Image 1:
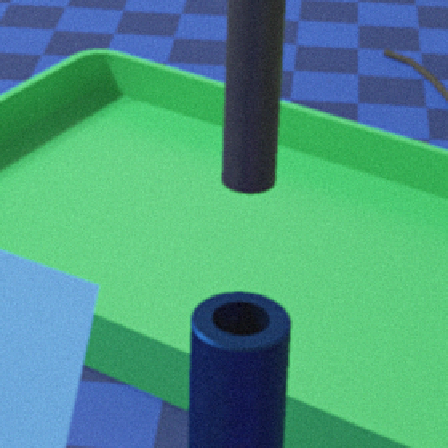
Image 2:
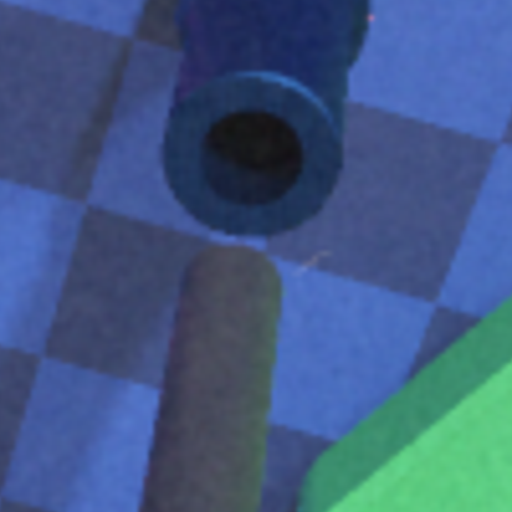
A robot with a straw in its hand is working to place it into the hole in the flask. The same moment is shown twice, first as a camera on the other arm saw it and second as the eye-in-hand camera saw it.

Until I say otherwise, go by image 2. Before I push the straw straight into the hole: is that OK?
Yes. It's lined up and straight, so slide it straight in.
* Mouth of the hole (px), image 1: [241, 318]
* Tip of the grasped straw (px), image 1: [248, 180]
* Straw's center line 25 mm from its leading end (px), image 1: [255, 24]
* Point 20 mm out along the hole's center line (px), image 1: [245, 208]
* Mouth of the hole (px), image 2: [251, 158]
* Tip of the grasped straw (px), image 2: [231, 288]
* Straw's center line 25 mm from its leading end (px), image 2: [208, 448]
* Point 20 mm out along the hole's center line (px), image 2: [236, 259]
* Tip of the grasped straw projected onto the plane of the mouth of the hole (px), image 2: [250, 160]
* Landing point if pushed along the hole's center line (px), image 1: [242, 318]
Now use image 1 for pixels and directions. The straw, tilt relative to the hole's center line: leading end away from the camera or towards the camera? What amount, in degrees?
0.0°
